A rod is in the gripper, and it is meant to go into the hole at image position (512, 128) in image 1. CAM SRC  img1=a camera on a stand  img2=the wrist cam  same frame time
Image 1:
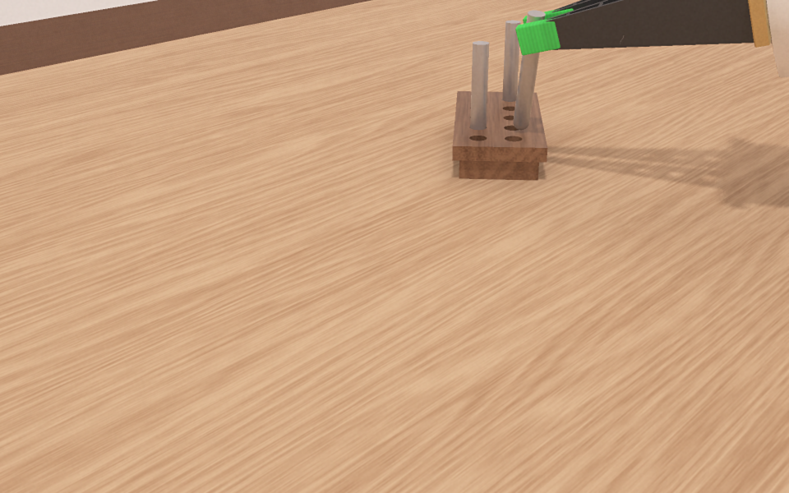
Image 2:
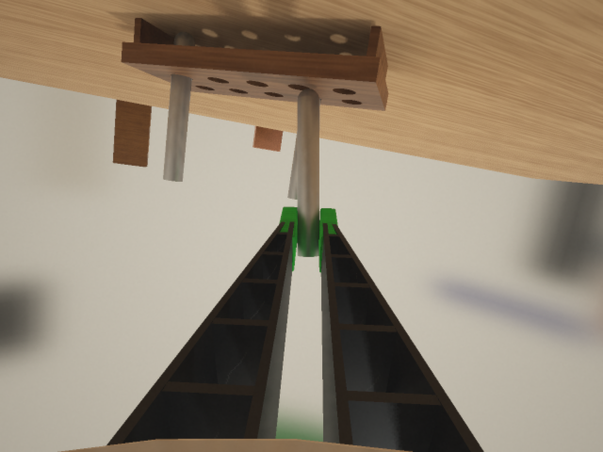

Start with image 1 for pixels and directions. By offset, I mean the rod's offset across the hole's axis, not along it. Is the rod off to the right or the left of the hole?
It's off to the right.
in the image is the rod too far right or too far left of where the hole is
too far right
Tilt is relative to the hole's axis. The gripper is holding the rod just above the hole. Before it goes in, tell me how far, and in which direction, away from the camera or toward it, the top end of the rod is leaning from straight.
10 degrees, toward the camera
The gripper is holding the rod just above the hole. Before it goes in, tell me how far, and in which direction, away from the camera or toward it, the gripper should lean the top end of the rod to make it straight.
10 degrees, away from the camera
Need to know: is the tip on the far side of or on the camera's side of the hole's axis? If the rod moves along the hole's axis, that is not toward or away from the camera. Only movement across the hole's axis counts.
Camera's side
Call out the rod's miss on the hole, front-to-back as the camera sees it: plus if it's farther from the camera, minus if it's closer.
-4.8 mm
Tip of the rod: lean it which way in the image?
Right
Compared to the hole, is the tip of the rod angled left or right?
Left.
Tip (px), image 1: (520, 128)
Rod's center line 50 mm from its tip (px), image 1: (533, 36)
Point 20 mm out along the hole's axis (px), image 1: (514, 90)
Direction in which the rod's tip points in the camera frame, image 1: [-0.04, 0.81, 0.58]
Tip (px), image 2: (308, 89)
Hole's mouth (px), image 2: (299, 87)
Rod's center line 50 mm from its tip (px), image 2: (308, 224)
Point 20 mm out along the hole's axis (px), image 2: (291, 140)
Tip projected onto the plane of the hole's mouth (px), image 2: (308, 86)
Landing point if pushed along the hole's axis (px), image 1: (520, 131)
